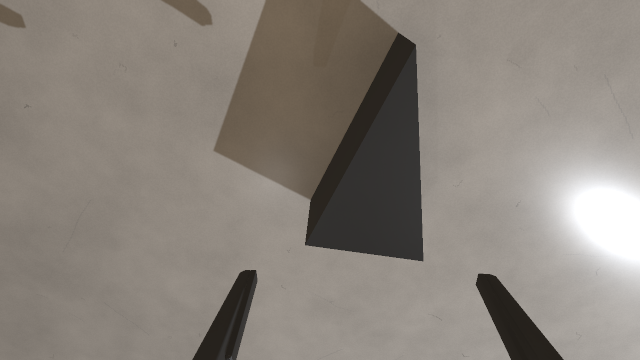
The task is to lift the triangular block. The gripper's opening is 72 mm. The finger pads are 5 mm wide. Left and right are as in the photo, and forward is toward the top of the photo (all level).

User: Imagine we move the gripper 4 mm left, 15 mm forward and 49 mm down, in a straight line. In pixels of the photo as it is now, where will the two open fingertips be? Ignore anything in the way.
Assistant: (267, 169) and (436, 169)

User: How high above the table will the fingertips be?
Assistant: 39 mm

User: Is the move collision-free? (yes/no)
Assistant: yes
